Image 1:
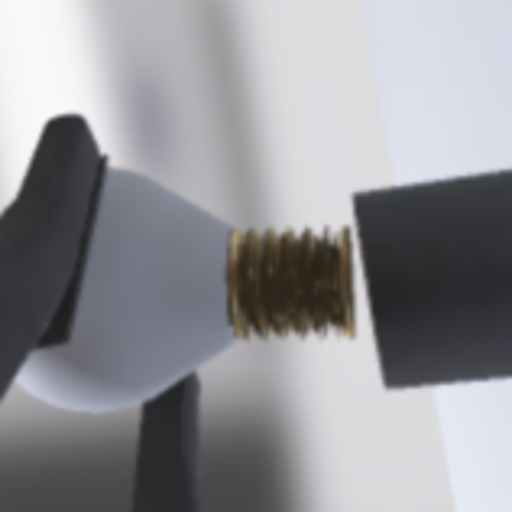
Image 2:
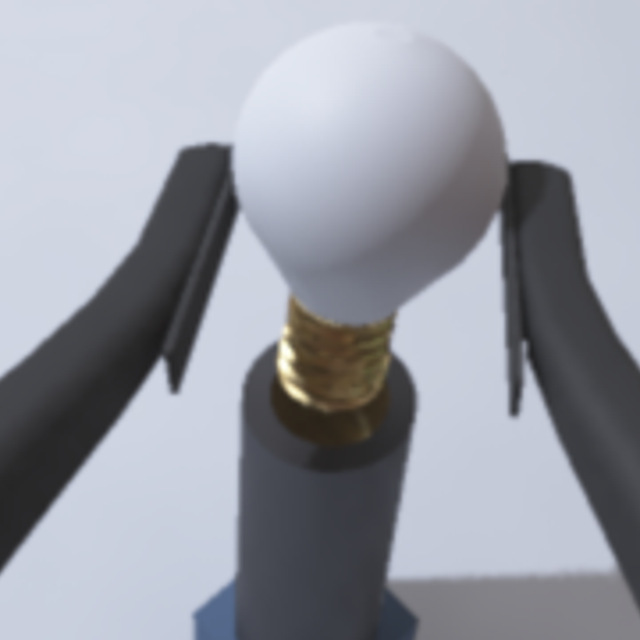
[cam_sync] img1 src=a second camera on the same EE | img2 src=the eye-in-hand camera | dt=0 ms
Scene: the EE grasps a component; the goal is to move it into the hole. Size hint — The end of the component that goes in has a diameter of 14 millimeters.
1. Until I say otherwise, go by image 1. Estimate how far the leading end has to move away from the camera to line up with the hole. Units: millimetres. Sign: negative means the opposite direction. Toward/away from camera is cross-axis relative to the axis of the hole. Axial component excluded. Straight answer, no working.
-1.8

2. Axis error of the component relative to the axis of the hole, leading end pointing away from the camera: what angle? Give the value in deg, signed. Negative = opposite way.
-2

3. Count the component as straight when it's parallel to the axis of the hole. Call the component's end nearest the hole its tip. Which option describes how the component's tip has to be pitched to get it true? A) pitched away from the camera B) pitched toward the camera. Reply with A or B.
A
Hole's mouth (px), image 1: (367, 289)
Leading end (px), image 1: (353, 281)
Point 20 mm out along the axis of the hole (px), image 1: (197, 310)
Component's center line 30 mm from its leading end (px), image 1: (111, 285)
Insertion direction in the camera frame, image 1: [0.96, -0.16, -0.22]
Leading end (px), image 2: (330, 372)
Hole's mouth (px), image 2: (330, 393)
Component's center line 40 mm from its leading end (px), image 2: (382, 95)
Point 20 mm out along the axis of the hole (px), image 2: (342, 275)
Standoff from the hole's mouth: 1.4 mm
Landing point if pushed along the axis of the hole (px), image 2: (329, 380)
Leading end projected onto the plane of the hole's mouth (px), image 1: (365, 280)

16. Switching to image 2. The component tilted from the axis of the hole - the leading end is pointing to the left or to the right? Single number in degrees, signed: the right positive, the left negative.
-4
